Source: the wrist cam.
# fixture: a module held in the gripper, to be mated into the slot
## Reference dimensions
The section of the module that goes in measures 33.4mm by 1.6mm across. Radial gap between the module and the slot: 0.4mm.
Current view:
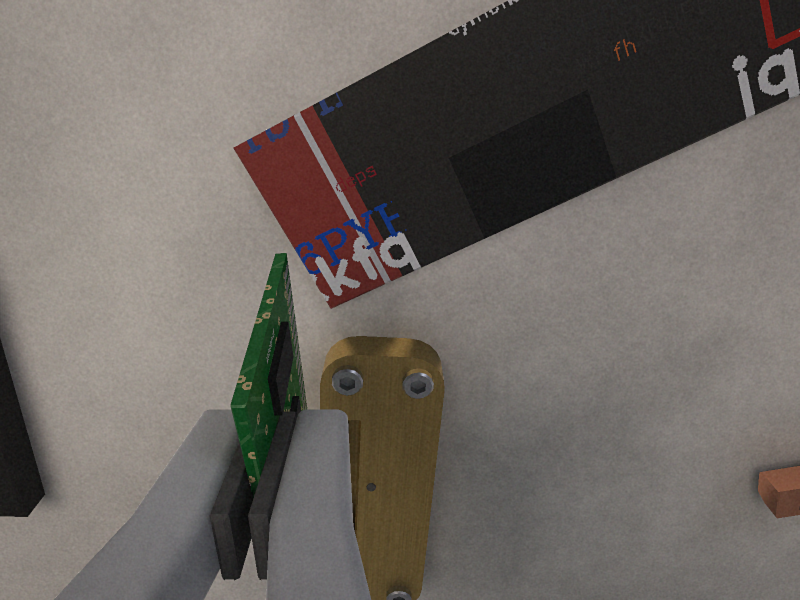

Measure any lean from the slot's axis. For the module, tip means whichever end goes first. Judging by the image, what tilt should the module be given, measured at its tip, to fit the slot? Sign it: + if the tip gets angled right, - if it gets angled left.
3°
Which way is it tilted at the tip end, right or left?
left
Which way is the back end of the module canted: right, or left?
It's canted right.
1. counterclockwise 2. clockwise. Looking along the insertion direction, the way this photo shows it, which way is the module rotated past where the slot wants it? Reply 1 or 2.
1
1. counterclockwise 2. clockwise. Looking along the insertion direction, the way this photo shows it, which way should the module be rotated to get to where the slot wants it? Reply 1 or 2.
2
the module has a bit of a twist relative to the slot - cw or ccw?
ccw
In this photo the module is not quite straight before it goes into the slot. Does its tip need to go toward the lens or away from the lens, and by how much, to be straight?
Away from the lens, 10°
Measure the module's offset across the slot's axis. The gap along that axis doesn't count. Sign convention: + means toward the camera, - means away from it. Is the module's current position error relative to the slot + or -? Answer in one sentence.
The error is +.
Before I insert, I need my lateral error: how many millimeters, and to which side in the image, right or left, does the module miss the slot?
15.1 mm, left
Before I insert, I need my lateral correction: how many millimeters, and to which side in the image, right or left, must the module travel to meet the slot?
15.1 mm, right
